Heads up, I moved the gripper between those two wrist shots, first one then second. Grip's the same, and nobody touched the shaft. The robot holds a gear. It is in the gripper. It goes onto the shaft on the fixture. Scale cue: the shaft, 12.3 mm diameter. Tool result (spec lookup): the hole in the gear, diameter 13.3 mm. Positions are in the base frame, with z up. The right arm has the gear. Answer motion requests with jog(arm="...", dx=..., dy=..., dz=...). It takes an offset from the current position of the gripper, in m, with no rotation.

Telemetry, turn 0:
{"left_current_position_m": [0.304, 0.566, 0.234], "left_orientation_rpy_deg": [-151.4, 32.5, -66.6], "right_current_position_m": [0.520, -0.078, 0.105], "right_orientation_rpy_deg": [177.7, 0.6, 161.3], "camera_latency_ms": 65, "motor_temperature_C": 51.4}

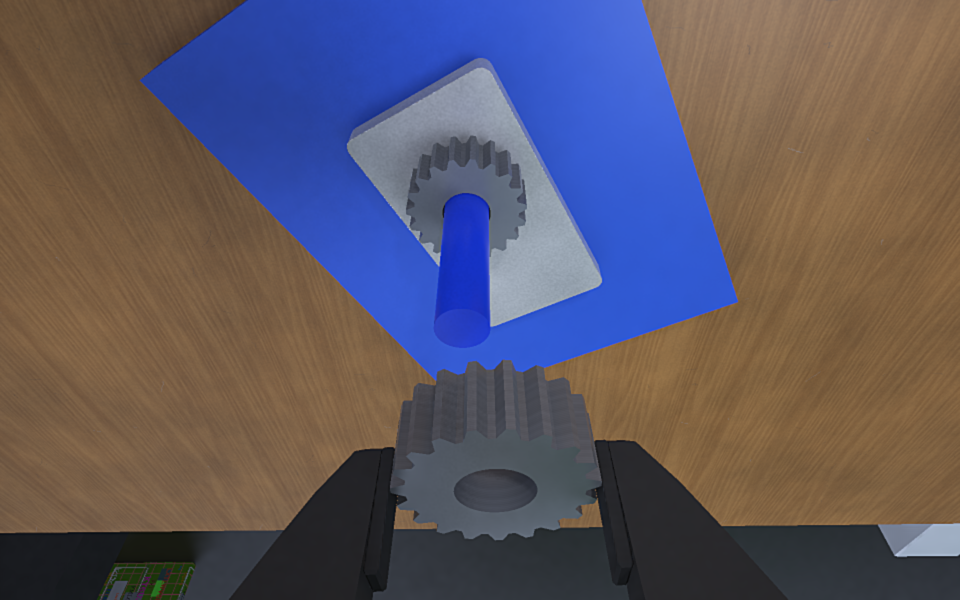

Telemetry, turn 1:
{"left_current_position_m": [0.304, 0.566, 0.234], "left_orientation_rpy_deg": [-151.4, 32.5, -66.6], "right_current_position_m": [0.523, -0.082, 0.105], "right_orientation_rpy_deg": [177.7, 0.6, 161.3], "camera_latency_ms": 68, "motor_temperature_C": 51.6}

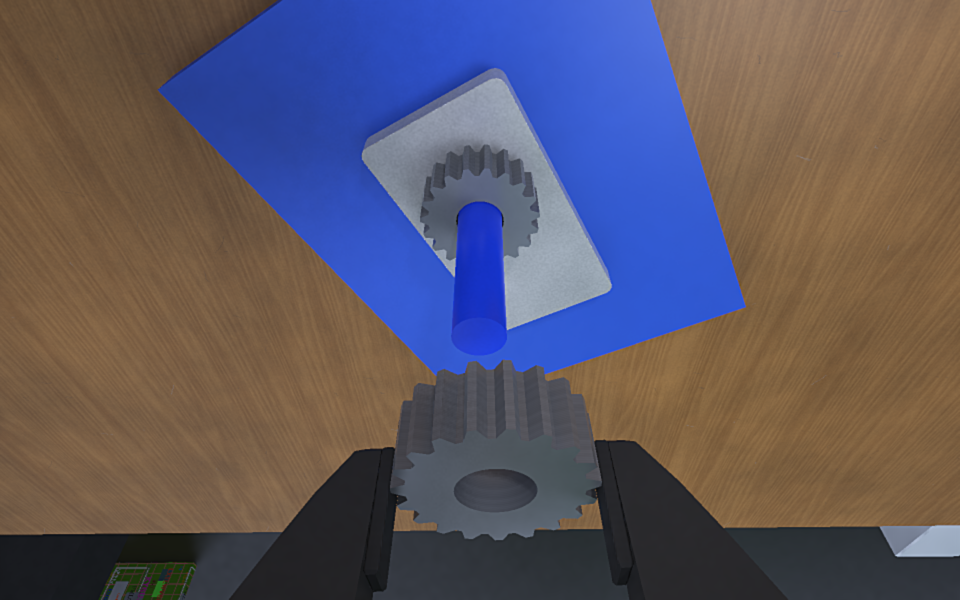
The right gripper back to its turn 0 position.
jog(arm="right", dx=-0.003, dy=0.004, dz=0.000)
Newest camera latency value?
68 ms
